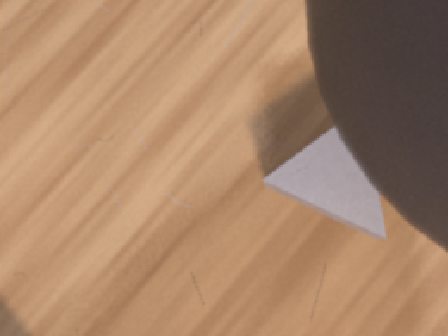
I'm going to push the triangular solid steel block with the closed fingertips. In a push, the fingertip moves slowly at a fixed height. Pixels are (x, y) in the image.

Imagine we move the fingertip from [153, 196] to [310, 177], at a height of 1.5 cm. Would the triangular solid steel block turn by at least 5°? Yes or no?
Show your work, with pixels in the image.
In the image, it goes mostly right.
The center of mass is at [334, 177].
The push's line passes through the center of mass.
Pushing right, through the center of mass, slides it with almost no turn.
Answer: No
